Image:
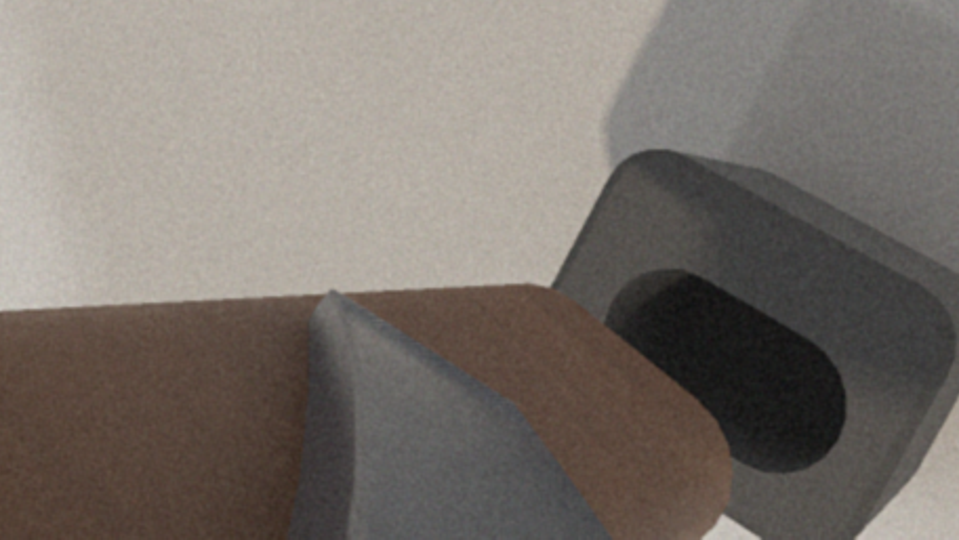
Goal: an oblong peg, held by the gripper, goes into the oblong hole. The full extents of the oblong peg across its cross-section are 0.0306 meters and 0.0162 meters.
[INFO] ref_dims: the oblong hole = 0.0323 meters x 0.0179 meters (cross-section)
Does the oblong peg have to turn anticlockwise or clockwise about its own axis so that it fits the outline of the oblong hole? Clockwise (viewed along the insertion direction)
anticlockwise
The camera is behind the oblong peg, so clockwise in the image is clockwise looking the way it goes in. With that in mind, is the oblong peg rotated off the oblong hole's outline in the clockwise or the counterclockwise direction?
It's rotated off in the clockwise direction.
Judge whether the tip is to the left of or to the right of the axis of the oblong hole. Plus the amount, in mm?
0.5 mm left
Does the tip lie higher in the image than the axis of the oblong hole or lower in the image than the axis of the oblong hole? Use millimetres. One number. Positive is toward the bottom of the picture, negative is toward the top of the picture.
0.8
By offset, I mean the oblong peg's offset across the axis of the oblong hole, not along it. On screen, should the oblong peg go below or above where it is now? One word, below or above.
above
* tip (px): (585, 415)
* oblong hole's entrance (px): (721, 368)
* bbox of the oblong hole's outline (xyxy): [603, 268, 846, 474]
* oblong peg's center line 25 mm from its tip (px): (501, 441)
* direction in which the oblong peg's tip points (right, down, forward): [0.44, 0.14, 0.89]
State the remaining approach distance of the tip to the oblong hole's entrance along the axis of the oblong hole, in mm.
Hard to tell from nearly end-on: probably 52 to 76 mm. A look from the side would help.
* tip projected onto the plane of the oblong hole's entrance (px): (717, 375)
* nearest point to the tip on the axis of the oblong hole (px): (590, 407)
